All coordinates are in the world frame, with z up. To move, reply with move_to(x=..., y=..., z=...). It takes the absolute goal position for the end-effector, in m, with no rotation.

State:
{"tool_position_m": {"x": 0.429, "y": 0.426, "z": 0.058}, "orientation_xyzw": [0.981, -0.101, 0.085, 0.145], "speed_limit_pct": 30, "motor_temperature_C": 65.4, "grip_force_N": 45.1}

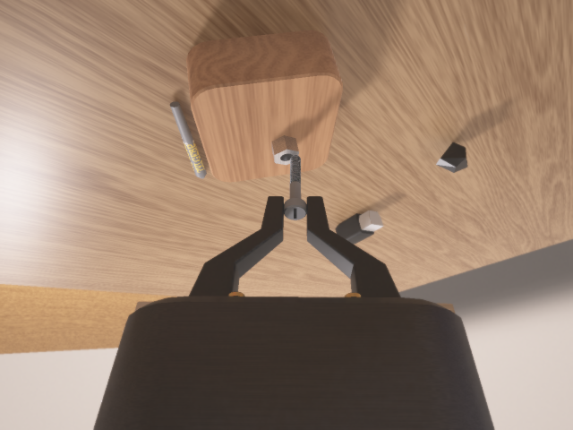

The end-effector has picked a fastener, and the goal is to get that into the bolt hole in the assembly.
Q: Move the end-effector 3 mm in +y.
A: move_to(x=0.429, y=0.429, z=0.058)
